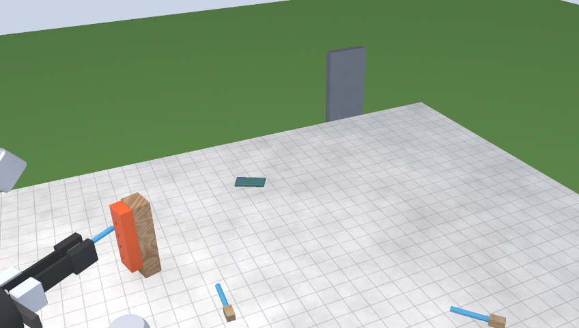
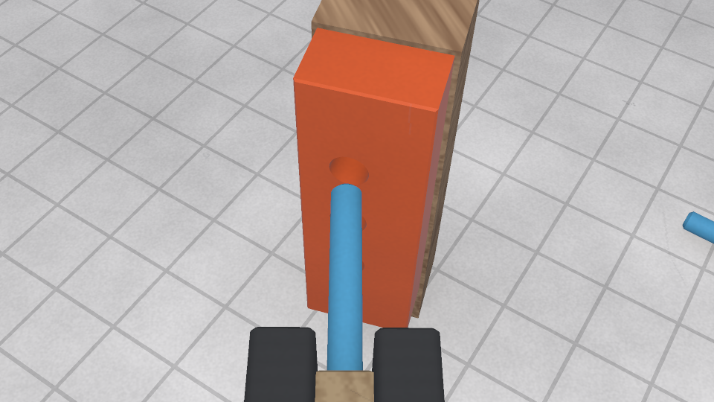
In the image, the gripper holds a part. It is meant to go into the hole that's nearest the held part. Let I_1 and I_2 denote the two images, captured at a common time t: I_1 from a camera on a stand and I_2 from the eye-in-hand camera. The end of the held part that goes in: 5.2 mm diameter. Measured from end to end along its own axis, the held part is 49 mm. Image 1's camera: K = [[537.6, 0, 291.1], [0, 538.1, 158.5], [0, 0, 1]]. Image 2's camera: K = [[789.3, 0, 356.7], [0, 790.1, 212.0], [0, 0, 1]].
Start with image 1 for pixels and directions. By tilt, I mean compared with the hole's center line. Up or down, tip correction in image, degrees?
Down 10°

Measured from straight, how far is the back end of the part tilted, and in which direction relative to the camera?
12°, toward the camera

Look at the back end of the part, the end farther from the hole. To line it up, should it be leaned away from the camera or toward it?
Away
